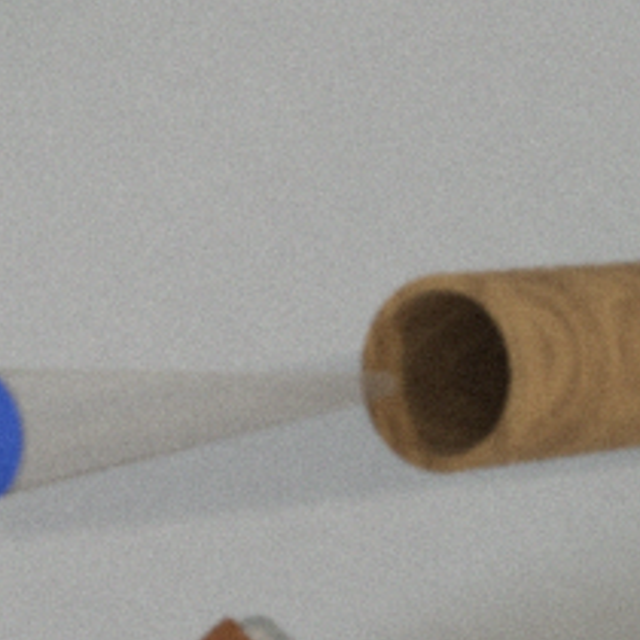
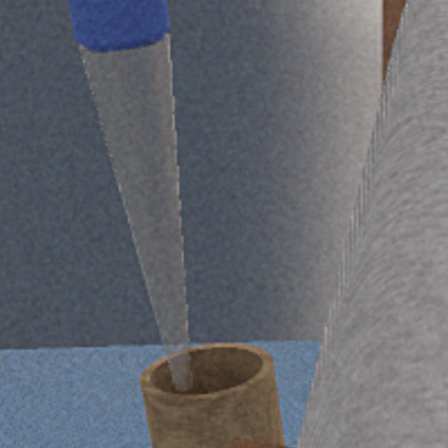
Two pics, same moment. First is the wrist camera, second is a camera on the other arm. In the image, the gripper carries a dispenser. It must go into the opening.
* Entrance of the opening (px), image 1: [438, 374]
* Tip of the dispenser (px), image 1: [388, 385]
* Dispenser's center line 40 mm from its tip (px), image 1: [56, 425]
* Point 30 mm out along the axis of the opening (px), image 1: [196, 398]
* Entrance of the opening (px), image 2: [206, 370]
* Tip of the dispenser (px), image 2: [183, 387]
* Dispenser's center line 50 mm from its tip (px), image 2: [120, 18]
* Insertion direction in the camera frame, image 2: [0.11, 0.91, 0.40]
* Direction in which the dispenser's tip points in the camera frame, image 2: [0.11, 0.90, 0.42]
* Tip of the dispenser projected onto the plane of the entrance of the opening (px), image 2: [183, 388]
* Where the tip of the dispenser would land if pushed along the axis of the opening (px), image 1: [389, 384]

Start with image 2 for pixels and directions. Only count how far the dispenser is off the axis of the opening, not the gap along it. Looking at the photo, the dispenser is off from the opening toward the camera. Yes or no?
Yes

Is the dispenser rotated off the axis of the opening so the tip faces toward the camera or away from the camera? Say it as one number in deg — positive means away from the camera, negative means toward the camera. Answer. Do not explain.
1

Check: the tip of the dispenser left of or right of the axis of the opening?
Left

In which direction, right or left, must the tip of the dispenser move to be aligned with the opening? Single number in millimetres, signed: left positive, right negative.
-3.5

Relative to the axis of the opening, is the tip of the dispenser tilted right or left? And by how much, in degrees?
0°
